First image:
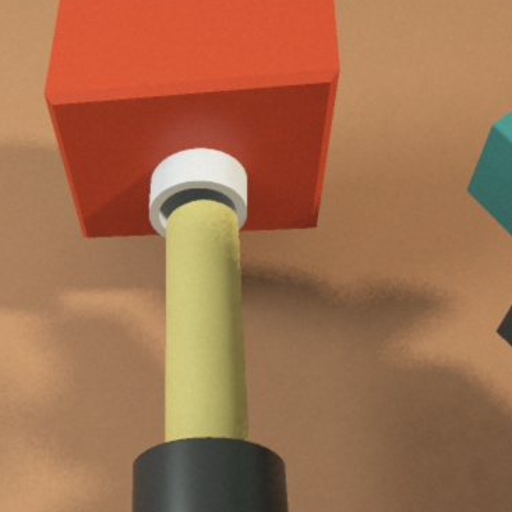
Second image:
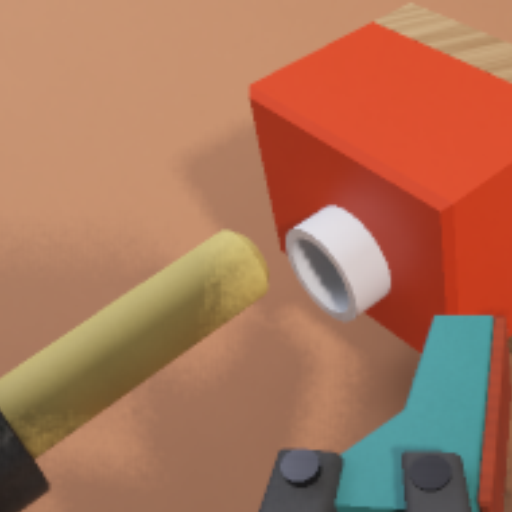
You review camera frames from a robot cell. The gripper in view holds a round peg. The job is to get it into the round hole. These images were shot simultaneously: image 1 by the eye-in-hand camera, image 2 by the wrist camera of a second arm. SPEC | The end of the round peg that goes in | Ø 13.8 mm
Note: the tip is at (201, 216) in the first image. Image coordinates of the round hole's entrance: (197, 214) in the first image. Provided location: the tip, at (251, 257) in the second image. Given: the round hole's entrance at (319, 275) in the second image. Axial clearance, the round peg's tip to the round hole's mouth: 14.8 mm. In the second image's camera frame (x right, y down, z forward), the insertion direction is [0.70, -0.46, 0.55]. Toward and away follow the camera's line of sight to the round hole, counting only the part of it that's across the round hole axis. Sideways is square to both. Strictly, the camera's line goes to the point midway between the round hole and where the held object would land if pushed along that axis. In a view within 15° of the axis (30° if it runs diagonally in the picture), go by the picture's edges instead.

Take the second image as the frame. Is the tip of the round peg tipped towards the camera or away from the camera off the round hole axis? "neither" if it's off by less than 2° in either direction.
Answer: neither
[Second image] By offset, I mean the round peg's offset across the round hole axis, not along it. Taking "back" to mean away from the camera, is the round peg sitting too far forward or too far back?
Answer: too far forward
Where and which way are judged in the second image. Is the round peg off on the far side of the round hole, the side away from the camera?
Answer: No
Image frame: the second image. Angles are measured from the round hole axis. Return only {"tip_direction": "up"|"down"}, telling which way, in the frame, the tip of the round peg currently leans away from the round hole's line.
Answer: {"tip_direction": "up"}
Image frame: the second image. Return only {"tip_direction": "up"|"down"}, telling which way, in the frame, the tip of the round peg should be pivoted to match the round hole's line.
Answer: {"tip_direction": "down"}
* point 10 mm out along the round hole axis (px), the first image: (196, 250)
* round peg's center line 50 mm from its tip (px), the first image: (207, 453)
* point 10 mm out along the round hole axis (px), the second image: (280, 302)
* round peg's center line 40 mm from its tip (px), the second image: (67, 384)
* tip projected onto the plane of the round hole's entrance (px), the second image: (314, 216)
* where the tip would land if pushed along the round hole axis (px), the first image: (203, 160)
